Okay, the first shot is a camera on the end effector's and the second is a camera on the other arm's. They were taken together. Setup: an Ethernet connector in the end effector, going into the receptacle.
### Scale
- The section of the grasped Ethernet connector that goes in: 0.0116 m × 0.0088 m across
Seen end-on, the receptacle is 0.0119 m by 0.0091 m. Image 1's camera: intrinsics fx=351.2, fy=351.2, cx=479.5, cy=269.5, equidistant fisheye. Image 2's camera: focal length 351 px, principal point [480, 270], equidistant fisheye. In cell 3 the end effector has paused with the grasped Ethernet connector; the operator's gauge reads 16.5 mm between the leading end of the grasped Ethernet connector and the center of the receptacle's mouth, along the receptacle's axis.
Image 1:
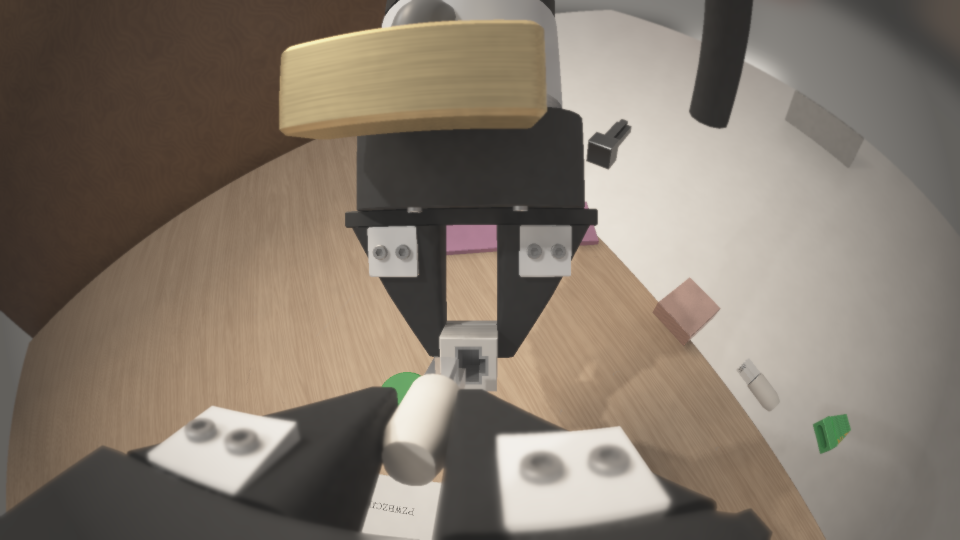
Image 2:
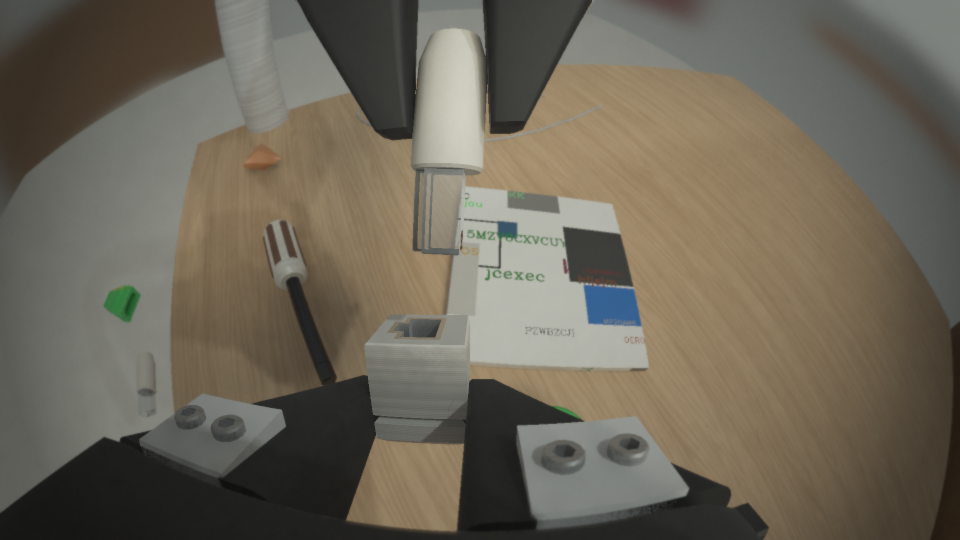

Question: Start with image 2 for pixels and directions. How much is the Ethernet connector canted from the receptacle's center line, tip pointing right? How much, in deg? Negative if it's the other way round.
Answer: -2.8

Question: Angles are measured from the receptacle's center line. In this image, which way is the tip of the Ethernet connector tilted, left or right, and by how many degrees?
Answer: Left, 2.8 degrees

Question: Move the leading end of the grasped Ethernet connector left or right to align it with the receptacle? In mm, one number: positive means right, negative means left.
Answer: -4.6

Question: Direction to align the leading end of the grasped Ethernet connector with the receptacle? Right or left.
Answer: left

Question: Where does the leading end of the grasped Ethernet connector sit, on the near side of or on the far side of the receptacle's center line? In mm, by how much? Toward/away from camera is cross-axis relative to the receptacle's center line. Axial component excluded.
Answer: 4.5 mm to the near side

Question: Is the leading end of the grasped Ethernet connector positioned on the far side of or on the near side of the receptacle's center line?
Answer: near side

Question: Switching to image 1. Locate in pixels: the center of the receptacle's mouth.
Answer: [468, 365]

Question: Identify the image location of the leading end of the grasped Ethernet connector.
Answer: [446, 375]

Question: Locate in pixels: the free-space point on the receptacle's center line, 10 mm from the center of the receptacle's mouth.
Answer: [466, 378]

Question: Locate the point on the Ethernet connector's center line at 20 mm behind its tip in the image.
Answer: [432, 408]

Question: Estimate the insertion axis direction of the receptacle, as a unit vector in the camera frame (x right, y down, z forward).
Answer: [0.04, -0.12, 0.99]

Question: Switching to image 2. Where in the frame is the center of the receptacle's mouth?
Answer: [422, 327]

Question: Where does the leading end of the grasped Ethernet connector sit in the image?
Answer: [443, 251]

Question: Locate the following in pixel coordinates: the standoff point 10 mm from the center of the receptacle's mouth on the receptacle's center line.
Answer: [420, 281]

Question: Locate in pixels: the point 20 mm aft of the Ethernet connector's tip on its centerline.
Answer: [448, 145]

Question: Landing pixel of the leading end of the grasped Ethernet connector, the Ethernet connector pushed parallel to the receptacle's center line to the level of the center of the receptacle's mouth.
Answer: [445, 334]

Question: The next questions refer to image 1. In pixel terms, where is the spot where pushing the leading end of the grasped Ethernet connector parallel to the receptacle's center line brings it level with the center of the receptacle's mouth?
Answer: [452, 355]

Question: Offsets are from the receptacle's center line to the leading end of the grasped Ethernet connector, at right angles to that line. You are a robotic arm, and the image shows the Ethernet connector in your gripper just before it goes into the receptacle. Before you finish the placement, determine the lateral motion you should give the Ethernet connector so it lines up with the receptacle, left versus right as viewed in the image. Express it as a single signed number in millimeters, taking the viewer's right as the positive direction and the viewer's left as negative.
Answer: +6.0 mm

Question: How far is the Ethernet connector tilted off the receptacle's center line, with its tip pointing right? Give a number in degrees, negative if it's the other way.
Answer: 2.7

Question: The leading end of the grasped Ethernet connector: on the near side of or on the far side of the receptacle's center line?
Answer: near side

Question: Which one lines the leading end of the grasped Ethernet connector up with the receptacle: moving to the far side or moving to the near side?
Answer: far side
